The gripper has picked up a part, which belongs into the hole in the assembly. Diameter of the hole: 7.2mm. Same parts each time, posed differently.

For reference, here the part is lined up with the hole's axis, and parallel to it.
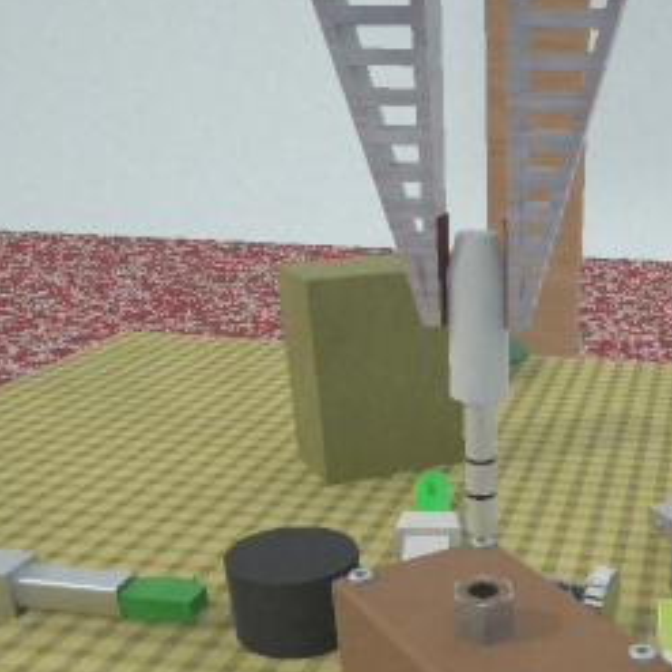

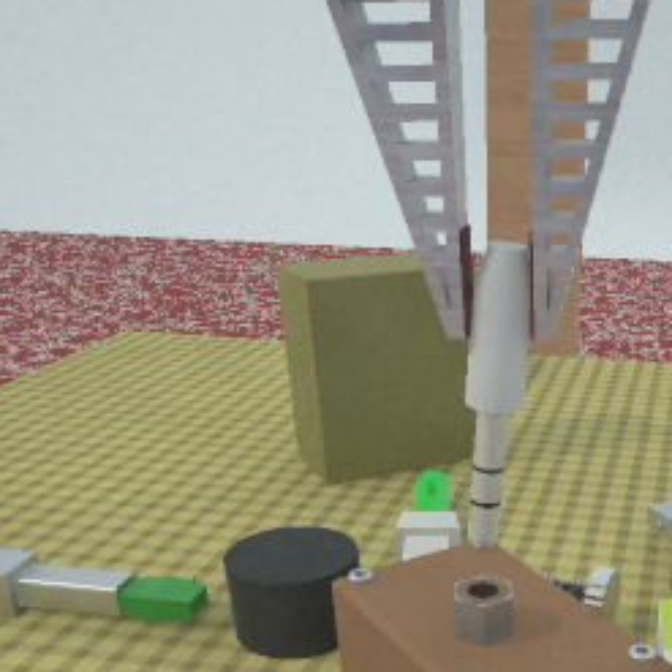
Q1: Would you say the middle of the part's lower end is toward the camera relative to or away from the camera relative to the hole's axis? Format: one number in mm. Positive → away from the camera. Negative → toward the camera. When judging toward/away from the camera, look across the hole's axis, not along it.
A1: 0.0

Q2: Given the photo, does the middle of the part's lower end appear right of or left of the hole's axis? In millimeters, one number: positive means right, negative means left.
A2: 0.0

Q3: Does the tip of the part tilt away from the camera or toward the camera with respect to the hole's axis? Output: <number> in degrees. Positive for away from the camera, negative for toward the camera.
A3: 0.9

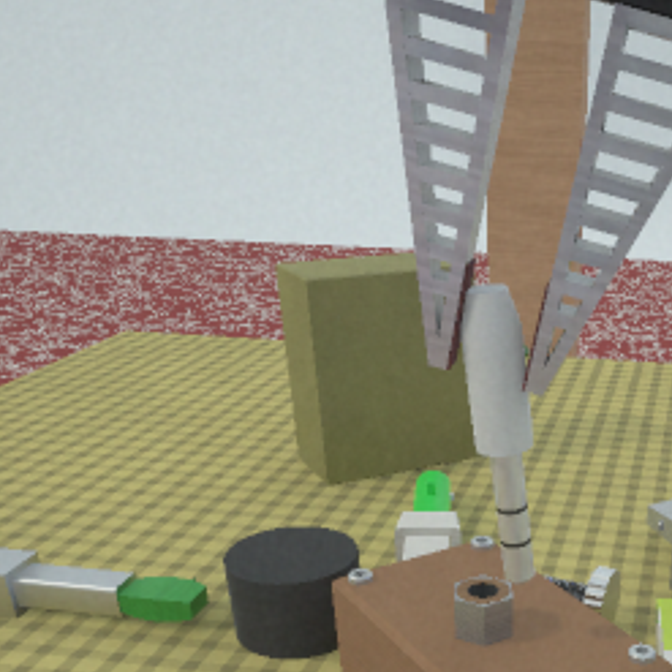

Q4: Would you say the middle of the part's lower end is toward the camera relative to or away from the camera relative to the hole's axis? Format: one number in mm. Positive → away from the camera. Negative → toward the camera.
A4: -5.7

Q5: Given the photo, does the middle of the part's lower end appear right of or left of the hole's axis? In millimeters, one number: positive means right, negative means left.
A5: 8.1

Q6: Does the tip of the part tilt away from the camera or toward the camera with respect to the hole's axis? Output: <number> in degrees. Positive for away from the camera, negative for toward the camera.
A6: 1.4

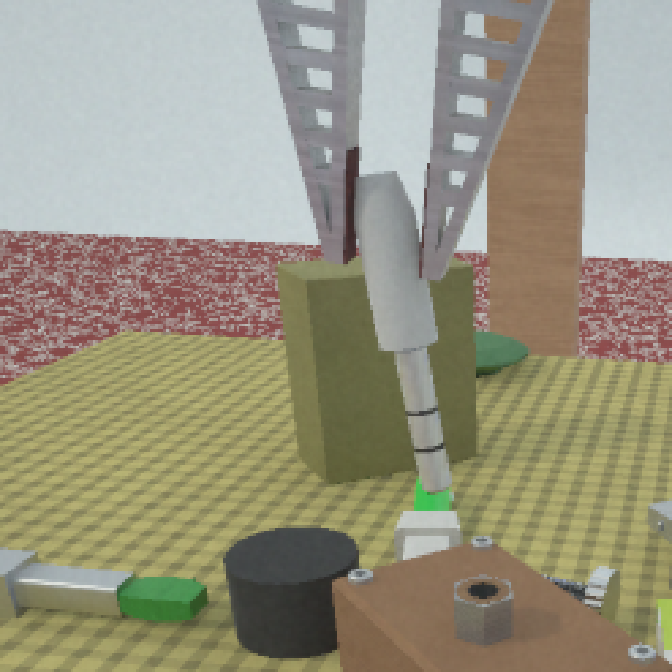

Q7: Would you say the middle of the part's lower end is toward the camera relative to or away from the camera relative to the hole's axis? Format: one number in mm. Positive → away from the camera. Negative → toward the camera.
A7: 1.0

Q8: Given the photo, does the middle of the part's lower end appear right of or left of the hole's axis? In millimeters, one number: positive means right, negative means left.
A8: -9.0

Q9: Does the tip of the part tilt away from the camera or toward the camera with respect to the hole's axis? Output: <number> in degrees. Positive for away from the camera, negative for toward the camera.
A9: -2.5

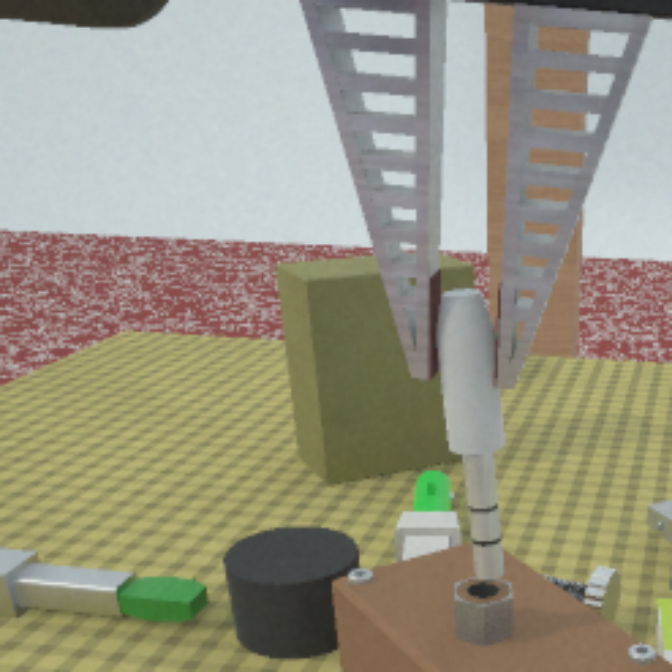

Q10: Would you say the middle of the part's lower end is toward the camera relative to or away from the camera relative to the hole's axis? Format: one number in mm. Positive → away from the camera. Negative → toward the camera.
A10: -0.4

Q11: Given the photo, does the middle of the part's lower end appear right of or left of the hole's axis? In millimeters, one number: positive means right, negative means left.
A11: 1.7

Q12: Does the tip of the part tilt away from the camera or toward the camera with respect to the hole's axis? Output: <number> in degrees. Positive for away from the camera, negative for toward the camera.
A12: -1.1

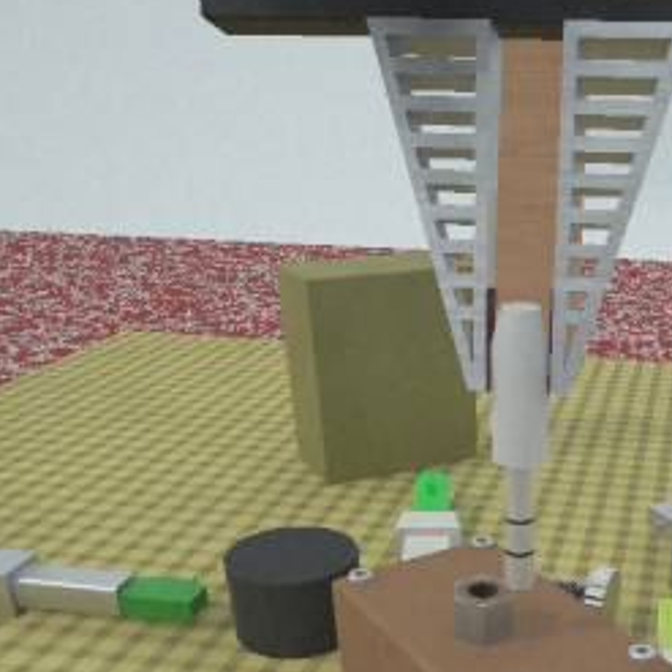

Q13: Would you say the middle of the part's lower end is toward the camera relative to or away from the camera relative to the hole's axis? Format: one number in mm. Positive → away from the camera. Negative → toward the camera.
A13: -1.3

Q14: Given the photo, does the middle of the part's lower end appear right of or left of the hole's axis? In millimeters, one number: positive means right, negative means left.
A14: 8.0

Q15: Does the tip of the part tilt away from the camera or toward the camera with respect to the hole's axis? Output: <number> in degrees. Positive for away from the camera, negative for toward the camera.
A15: 0.0
